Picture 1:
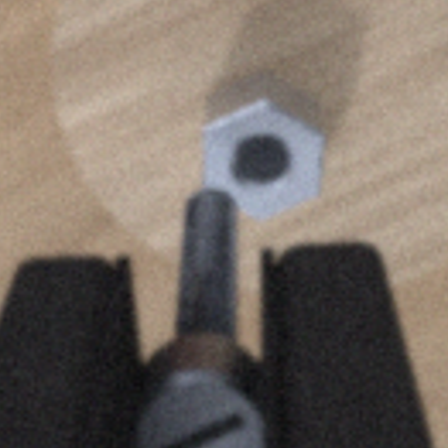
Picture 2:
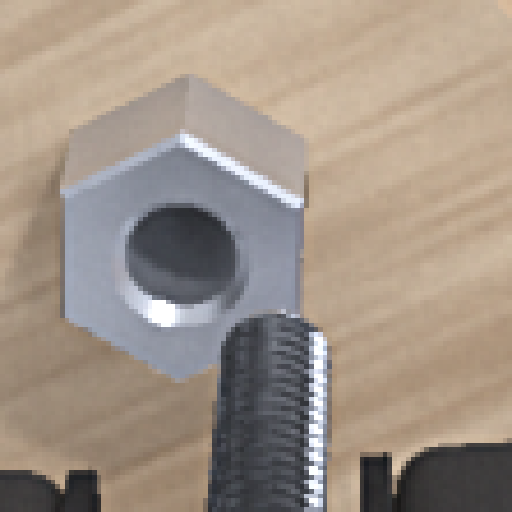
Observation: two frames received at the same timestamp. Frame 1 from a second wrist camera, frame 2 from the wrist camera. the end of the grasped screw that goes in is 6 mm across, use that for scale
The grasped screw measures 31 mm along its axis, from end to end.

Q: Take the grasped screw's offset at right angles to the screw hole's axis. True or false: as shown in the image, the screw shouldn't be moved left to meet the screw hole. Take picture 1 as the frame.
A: True
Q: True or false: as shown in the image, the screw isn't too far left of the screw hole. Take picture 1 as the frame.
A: False
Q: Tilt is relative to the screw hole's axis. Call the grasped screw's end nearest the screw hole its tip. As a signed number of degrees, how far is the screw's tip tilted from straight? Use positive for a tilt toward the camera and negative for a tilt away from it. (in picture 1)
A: -3°
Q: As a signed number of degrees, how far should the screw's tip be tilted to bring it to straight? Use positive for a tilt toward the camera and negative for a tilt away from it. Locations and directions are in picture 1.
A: +3°
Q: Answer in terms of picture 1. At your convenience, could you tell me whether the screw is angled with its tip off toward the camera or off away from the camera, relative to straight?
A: Away
